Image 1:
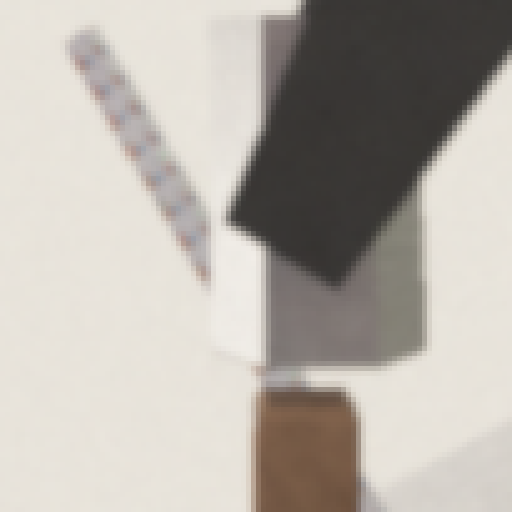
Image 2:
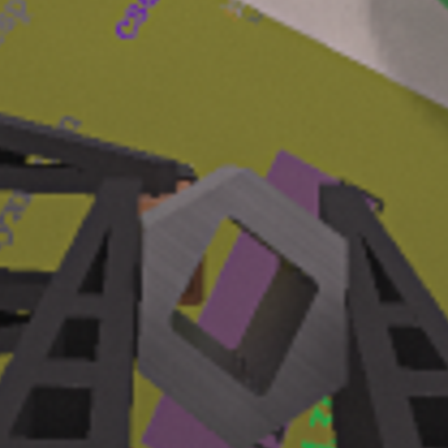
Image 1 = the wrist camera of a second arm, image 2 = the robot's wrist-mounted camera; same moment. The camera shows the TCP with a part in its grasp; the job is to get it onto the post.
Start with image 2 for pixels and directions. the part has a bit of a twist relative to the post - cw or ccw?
cw
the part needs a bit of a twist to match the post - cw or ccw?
ccw
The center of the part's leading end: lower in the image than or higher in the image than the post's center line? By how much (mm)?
lower, 1.8 mm
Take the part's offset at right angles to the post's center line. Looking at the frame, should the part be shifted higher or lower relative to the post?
Higher
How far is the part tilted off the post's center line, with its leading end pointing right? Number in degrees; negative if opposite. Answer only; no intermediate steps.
-1
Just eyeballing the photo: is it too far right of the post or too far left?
It's too far right.
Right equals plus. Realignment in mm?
-6.2 mm
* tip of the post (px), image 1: x=305, y=396
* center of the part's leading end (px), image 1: x=319, y=352
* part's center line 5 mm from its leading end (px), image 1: x=318, y=297
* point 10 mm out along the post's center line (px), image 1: x=306, y=280
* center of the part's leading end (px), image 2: x=219, y=275
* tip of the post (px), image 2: x=162, y=254
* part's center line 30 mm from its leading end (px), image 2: x=242, y=302
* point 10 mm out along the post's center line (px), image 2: x=162, y=263
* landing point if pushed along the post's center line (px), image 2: x=218, y=272
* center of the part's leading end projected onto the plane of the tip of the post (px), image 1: x=319, y=381
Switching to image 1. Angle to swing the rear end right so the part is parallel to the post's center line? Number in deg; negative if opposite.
2
